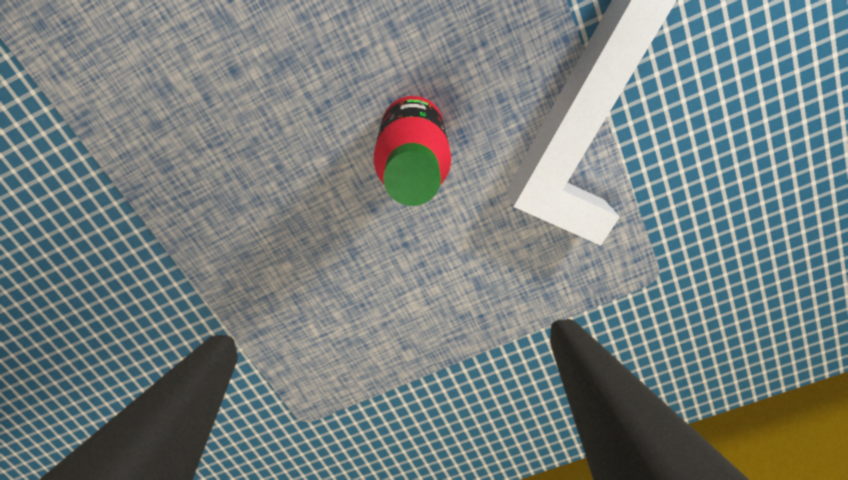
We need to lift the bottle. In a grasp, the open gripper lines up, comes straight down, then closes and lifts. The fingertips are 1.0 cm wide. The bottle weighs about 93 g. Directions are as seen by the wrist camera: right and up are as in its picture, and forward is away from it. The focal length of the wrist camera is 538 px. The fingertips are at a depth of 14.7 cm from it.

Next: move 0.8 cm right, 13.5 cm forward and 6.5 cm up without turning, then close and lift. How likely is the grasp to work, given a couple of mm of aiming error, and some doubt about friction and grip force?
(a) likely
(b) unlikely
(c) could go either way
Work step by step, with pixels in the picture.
Open fingertips: (341, 172) and (505, 164)
Their height above the table: 8.8 cm
Way in: clear.
The fingers overlap it by 2.1 cm from their tips.
Width at the pads: 3.1 cm
Once gripped, the pads press on it about 15° from head-on.
Weight: about 93 g
Center of mass: (412, 146), 0.1 cm horizontally from the middle of where it's gripped
The pads can hold that.
Answer: a
